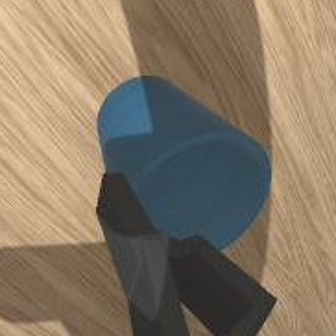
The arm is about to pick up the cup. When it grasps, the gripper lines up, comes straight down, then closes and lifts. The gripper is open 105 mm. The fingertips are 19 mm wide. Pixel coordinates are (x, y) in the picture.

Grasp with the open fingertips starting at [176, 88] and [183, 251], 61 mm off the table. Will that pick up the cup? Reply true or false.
true
